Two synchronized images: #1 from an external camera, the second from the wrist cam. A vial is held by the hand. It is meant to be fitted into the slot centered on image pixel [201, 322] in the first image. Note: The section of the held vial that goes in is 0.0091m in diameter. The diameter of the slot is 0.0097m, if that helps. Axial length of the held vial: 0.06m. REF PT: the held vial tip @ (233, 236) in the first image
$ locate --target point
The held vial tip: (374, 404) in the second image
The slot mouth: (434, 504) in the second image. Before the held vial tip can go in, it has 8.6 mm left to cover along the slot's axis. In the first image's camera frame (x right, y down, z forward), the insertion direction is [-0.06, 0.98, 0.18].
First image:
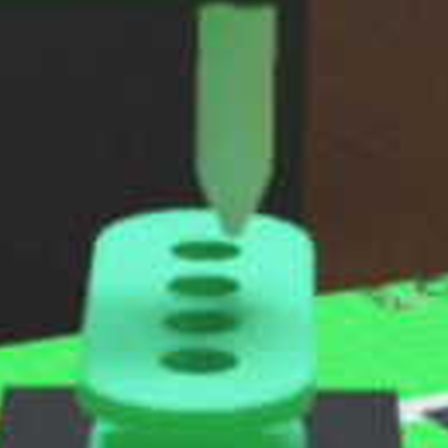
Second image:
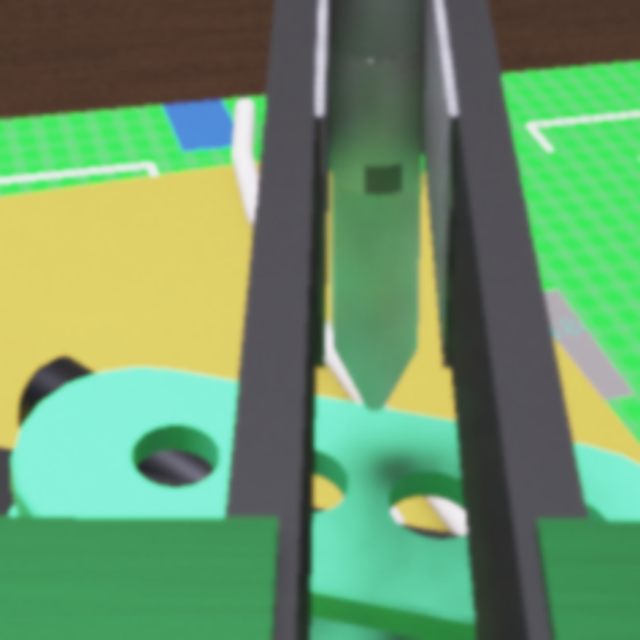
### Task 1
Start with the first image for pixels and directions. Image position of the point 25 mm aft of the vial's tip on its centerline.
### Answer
(236, 39)
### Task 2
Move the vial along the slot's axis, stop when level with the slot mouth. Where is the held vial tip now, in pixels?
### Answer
(231, 302)
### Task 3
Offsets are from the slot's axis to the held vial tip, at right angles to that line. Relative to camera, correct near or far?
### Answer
Near
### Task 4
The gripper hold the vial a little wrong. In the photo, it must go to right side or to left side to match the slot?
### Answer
Left side
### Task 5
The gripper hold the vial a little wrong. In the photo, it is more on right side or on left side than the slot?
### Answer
Right side
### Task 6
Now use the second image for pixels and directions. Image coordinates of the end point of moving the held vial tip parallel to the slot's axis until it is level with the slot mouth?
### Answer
(367, 467)
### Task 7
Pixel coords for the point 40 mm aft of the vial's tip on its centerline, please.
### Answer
(377, 73)
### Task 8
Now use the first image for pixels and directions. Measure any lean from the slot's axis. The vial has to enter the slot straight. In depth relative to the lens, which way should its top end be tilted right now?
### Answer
Toward the lens
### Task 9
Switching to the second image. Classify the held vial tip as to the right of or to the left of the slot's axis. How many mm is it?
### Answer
Left, 7.6 mm
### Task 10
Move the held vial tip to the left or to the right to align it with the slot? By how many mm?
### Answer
Right, 7.6 mm
